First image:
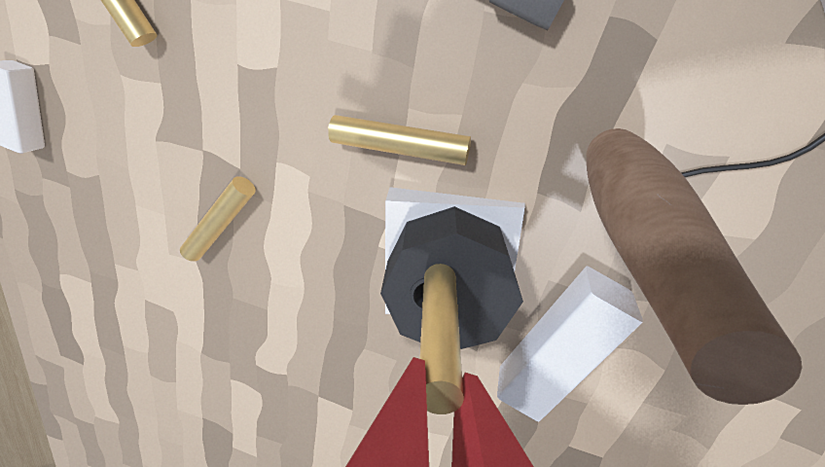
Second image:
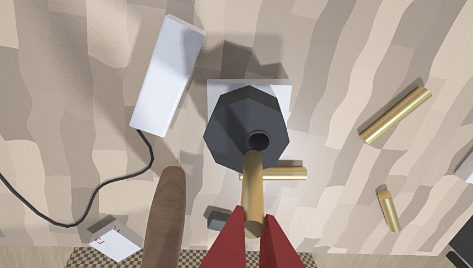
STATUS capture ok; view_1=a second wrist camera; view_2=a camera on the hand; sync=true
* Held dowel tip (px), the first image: (439, 277)
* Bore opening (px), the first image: (430, 296)
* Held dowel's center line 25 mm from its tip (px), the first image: (440, 311)
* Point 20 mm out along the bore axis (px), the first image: (429, 323)
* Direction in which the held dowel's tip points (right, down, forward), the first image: [0.05, -0.44, 0.90]
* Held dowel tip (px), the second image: (252, 157)
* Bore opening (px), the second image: (258, 142)
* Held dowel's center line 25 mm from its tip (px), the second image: (252, 177)
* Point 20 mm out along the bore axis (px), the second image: (259, 156)
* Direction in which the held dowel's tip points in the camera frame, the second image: [0.07, -0.47, 0.88]
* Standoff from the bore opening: 3.0 mm
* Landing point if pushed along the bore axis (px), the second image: (252, 155)
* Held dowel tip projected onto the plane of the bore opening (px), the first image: (439, 273)
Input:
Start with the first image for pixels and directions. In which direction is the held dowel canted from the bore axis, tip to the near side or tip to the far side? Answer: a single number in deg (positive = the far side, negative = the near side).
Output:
0
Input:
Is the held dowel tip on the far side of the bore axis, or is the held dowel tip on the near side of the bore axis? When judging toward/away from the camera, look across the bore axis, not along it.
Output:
Near side
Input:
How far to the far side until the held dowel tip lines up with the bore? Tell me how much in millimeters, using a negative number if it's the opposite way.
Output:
12.2
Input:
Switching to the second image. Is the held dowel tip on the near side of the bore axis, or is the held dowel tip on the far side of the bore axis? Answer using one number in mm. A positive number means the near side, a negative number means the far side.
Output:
-12.1
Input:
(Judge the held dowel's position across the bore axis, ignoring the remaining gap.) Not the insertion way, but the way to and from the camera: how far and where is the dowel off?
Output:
12.1 mm too far from the camera
